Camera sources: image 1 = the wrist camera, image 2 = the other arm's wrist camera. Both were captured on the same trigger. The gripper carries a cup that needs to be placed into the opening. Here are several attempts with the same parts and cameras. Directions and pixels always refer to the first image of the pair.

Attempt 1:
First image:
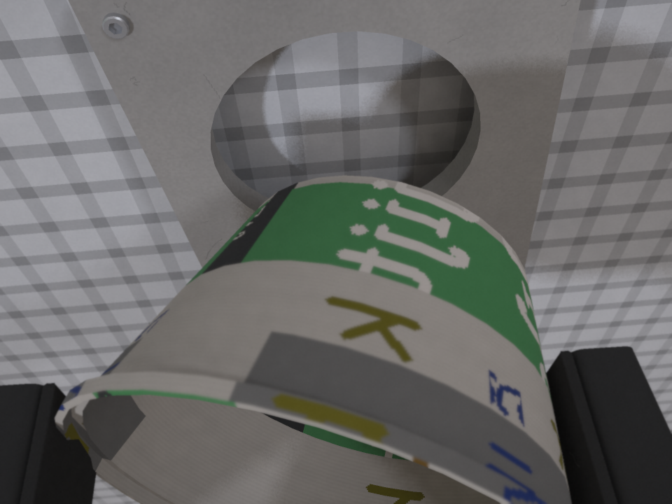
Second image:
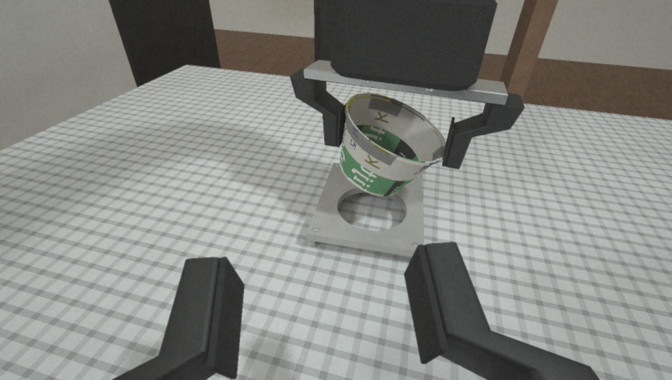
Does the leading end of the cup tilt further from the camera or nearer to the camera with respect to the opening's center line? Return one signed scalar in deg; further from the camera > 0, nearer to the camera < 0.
3

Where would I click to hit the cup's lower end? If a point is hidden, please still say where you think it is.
(382, 278)

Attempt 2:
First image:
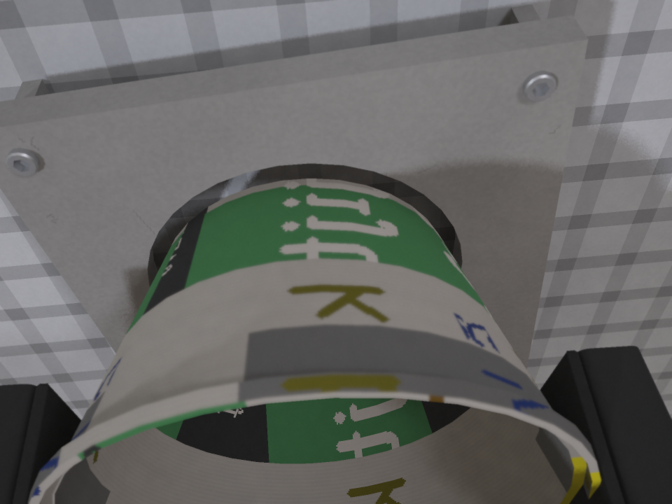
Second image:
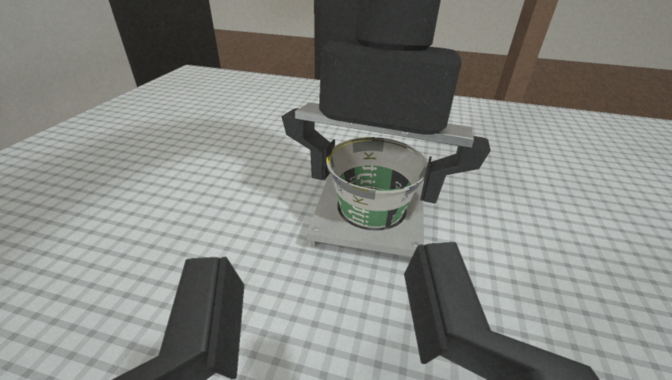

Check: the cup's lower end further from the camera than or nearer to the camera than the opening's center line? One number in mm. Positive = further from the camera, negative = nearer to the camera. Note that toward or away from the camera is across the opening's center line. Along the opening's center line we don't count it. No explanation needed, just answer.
0.0

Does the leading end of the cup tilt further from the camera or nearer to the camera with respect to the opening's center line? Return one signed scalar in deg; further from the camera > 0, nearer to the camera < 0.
0

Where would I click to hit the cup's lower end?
(307, 283)

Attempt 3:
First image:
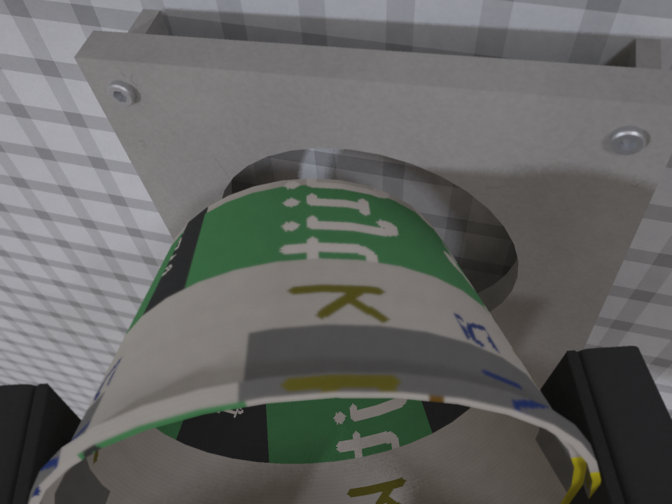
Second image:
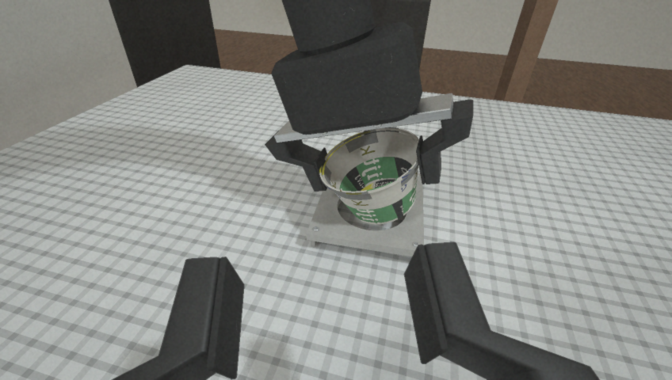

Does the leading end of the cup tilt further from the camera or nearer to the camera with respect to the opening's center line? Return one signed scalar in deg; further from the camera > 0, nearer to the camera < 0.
12

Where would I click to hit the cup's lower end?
(307, 283)
